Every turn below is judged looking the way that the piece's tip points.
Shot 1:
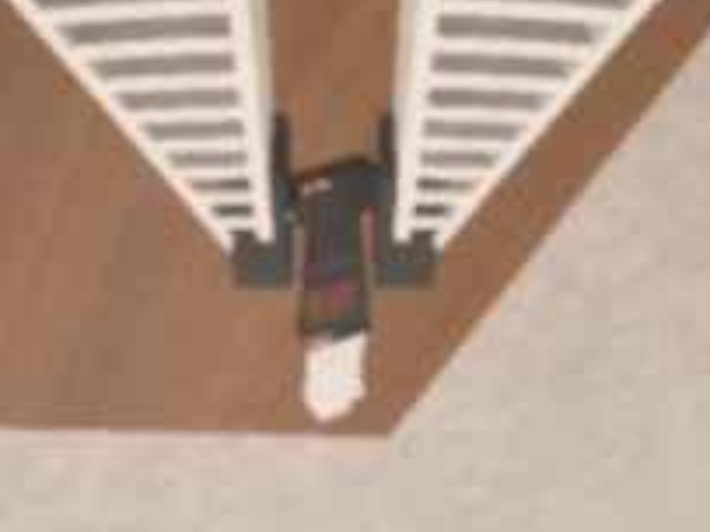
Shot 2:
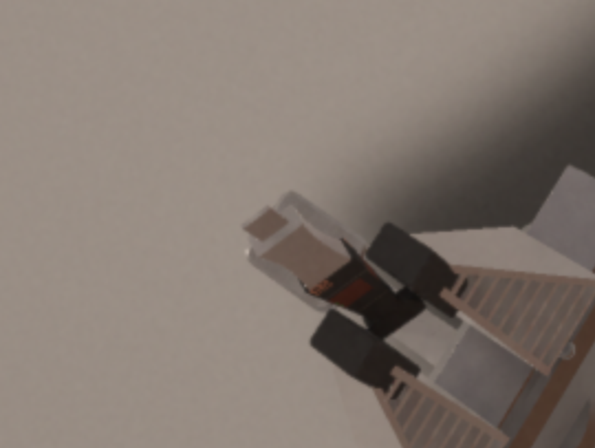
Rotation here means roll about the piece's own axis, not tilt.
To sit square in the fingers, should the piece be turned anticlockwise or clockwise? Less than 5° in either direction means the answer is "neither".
Clockwise

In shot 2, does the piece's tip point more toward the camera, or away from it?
Toward
